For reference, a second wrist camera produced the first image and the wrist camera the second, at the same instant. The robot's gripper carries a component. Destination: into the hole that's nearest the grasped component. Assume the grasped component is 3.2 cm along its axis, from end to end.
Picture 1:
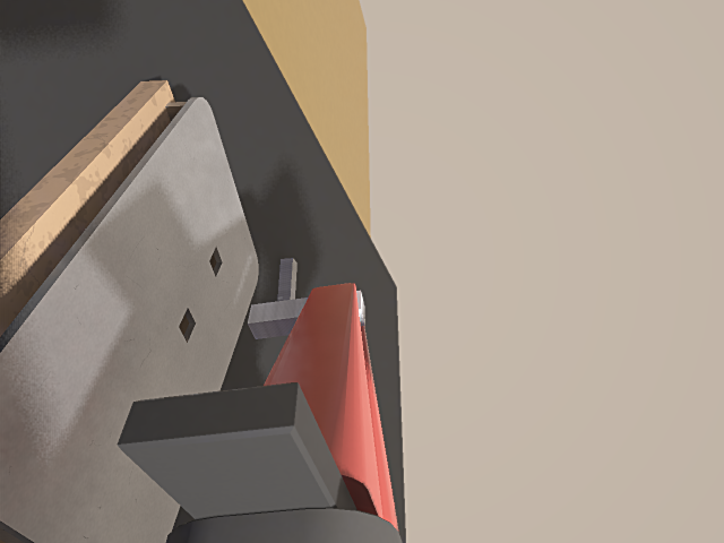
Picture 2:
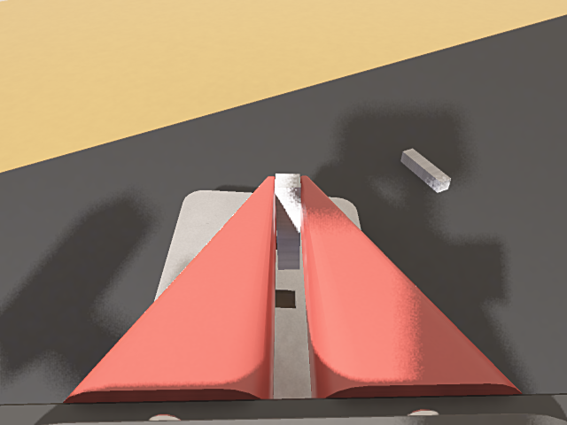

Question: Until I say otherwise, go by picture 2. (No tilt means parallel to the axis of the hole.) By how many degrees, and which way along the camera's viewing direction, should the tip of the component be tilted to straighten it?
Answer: 5° away from the camera
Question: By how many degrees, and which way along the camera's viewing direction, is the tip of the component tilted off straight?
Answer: 5° toward the camera
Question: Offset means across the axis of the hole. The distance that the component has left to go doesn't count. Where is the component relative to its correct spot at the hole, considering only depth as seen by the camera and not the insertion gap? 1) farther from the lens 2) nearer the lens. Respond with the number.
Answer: 1
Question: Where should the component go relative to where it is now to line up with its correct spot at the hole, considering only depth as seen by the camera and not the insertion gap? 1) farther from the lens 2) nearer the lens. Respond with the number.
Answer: 2
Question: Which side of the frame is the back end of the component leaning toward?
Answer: Left
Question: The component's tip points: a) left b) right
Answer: b
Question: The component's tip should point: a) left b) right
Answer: a
